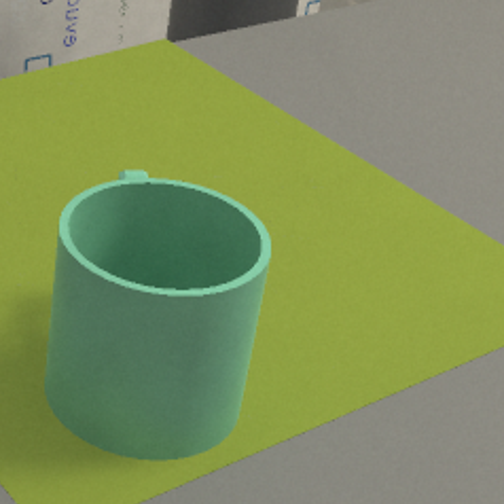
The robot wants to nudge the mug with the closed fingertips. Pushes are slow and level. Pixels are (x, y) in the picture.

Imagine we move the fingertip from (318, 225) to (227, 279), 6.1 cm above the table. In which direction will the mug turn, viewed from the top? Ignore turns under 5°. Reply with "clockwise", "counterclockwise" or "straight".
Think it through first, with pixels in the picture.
In the picture, it goes mostly left.
The center of mass is at (147, 319). Projected to the push's height, it's at (156, 261).
The push's line passes below the center of mass.
Pushing left, below the center of mass, turns it clockwise.
Answer: clockwise
